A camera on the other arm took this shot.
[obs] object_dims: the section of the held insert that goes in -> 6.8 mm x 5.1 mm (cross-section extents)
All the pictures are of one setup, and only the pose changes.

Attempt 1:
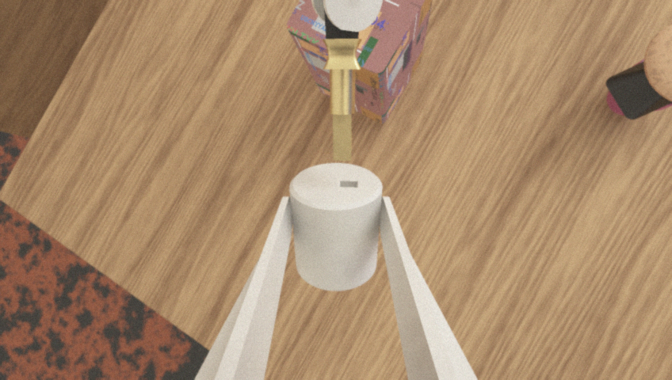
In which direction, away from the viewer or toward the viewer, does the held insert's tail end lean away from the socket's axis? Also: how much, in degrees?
away, 9°
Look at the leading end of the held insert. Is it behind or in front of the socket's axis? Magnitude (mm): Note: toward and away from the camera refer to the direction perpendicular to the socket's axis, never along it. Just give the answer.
in front, 4 mm
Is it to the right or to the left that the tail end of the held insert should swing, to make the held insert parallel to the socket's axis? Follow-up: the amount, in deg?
0°
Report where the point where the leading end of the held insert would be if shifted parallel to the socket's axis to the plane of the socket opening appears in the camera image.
(342, 188)

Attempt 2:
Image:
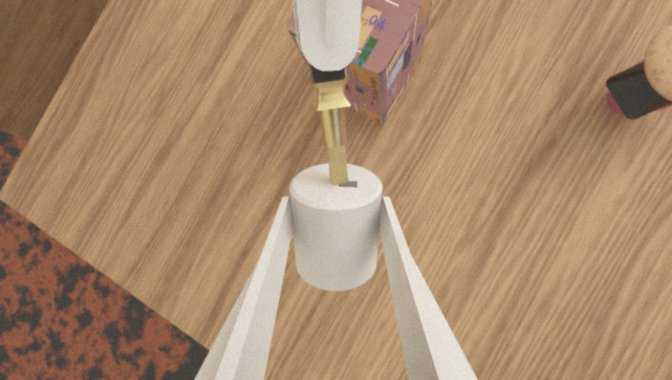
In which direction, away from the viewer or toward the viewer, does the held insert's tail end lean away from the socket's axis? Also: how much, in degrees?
0°
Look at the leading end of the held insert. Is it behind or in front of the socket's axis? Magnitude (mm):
0 mm
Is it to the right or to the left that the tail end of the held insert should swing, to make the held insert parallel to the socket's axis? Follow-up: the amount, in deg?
right, 5°
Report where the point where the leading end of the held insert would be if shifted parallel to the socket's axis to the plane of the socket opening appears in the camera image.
(339, 183)
